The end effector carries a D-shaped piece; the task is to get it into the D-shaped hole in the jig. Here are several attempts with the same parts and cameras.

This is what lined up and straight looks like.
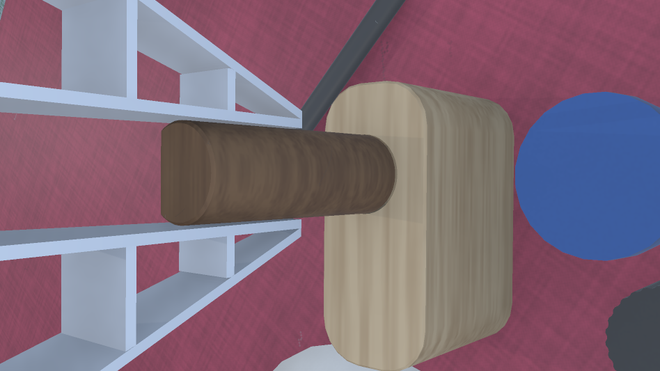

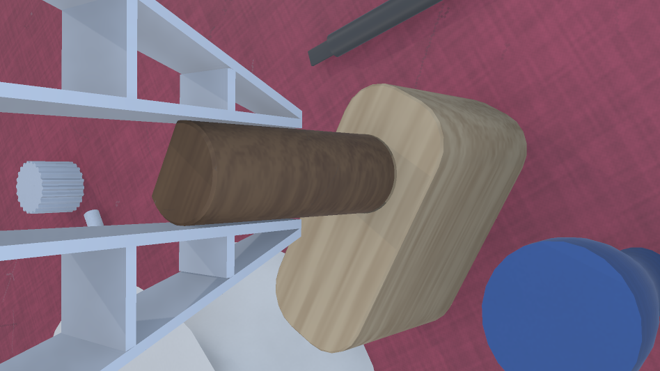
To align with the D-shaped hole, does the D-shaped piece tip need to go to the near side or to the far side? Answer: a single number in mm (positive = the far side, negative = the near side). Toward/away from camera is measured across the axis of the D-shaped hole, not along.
-0.1
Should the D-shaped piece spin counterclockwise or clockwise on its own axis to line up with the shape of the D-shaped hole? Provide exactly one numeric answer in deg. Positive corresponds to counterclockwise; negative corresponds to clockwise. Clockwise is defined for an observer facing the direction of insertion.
0.0
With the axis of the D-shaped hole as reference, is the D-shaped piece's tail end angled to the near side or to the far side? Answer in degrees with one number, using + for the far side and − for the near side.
0.0
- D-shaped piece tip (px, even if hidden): [362, 173]

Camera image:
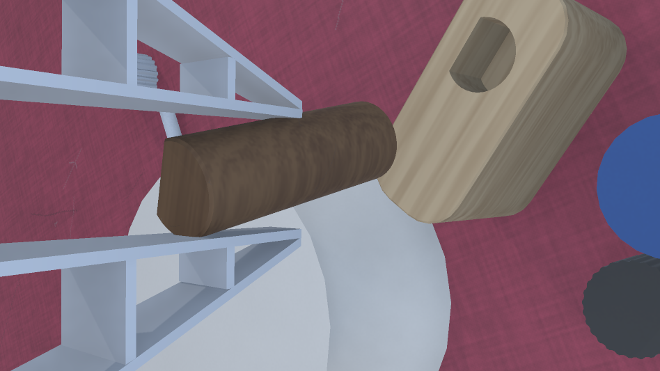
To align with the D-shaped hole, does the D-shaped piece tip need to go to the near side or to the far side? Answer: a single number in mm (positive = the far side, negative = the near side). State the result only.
-10.4
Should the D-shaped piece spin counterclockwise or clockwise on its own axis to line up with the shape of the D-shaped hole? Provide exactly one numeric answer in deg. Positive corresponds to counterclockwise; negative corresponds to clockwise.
-10.5
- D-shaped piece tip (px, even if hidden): [365, 140]

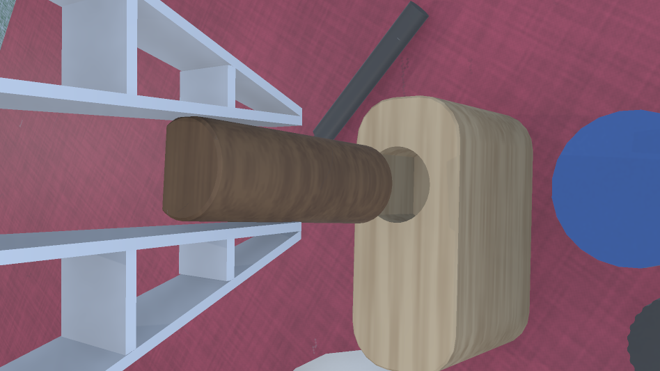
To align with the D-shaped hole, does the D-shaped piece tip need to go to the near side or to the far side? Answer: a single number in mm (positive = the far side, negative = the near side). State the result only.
-3.6
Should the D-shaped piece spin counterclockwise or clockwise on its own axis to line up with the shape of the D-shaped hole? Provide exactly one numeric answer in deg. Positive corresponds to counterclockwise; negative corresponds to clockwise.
0.0
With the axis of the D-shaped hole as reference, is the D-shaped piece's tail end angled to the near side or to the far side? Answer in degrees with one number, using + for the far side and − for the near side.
-0.4
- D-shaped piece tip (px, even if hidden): [359, 184]

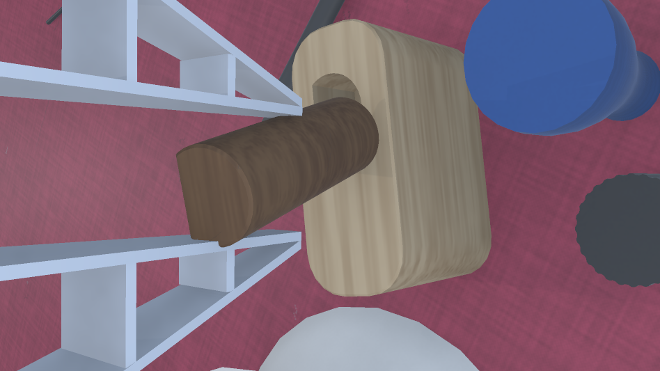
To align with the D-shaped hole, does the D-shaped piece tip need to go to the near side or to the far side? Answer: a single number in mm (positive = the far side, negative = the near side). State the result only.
+6.9
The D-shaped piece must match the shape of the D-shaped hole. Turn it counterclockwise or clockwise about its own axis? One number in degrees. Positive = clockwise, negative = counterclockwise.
-7.2
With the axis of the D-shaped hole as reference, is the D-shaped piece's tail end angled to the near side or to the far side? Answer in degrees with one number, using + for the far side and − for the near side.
-13.1
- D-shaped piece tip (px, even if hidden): [344, 135]

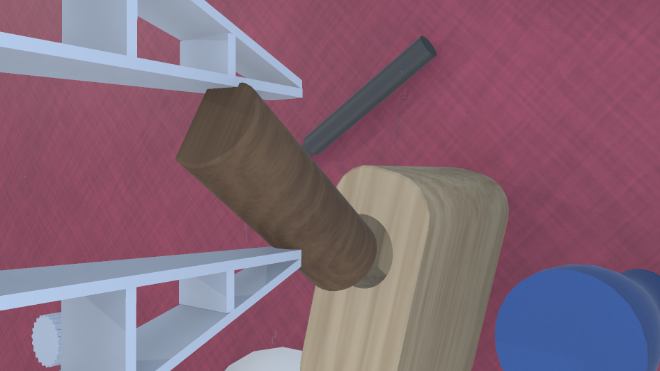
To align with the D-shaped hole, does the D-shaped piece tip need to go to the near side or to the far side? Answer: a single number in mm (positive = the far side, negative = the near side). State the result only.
+2.7
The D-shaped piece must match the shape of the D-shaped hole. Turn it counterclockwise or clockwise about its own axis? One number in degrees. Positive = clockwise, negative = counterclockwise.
+13.6
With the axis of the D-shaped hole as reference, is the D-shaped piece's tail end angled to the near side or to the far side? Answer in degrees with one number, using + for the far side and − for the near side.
-14.3
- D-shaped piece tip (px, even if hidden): [341, 255]

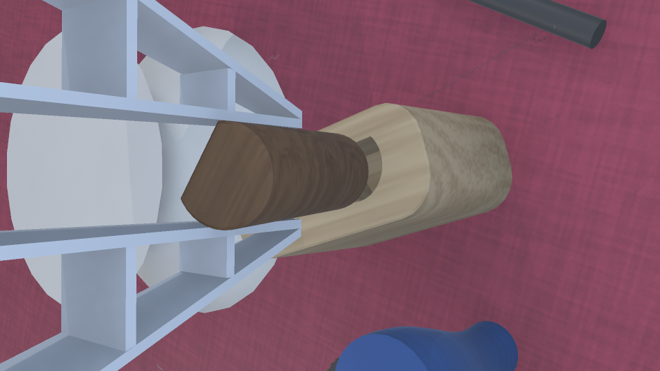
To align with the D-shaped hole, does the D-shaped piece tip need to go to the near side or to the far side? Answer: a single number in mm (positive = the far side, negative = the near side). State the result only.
+2.0
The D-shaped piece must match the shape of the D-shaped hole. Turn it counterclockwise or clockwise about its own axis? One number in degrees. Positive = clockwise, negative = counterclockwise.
+43.7
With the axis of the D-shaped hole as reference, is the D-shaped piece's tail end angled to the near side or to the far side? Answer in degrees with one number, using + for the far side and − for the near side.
-18.9
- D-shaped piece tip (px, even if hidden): [332, 171]

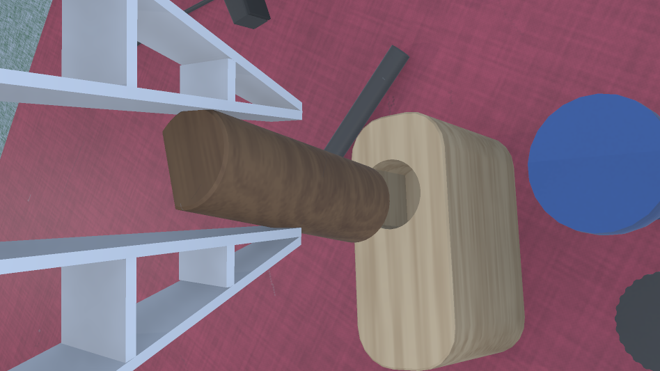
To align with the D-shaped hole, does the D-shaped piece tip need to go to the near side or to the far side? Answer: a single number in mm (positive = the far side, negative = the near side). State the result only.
+5.4
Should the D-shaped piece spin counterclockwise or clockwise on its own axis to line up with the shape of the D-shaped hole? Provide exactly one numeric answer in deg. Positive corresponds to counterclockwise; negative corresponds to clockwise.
-17.5
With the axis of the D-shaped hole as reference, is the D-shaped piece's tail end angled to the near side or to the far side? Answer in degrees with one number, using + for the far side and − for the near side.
-1.4
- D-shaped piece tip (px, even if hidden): [356, 203]
